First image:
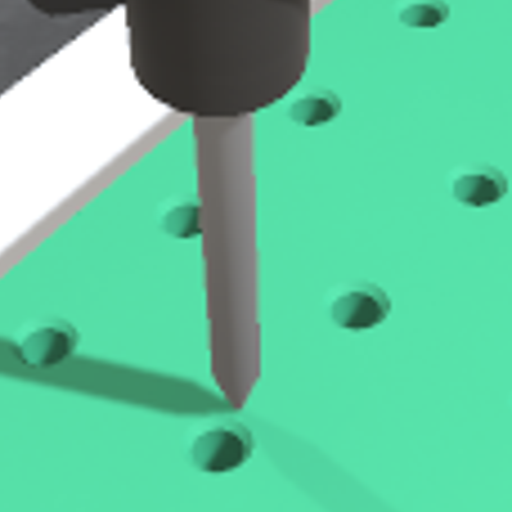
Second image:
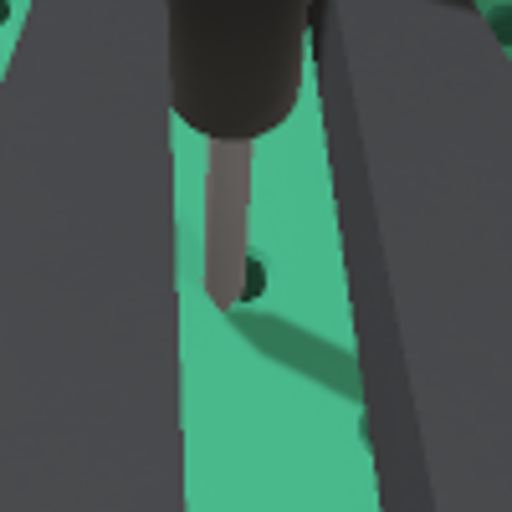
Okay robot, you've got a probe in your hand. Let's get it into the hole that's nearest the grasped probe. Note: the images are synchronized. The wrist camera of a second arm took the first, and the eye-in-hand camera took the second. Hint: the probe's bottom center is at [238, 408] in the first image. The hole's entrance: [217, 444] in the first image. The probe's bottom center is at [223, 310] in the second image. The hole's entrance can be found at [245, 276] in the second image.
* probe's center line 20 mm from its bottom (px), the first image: [230, 255]
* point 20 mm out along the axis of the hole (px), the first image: [201, 261]
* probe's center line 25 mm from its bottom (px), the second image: [228, 175]
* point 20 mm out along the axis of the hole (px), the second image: [251, 202]
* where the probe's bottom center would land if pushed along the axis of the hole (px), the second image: [222, 311]
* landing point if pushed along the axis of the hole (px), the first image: [238, 409]
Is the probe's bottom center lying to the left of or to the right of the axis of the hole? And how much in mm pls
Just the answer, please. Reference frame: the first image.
1.8 mm right
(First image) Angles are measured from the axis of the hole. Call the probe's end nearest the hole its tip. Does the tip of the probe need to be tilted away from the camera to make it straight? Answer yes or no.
no
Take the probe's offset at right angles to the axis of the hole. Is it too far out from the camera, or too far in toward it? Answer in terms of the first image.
Too far out from the camera, 3.3 mm.
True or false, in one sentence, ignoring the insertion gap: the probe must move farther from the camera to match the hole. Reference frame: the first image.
False, it must not move farther from the camera.
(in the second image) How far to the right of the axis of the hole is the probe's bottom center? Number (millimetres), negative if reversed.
-1.8
